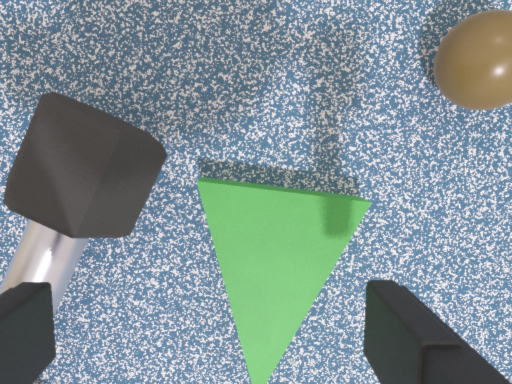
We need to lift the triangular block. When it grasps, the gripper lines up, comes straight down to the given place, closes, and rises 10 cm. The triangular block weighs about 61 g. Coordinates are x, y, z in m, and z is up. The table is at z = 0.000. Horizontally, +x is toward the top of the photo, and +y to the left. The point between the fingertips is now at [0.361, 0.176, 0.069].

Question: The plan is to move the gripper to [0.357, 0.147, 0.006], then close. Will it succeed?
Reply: Yes
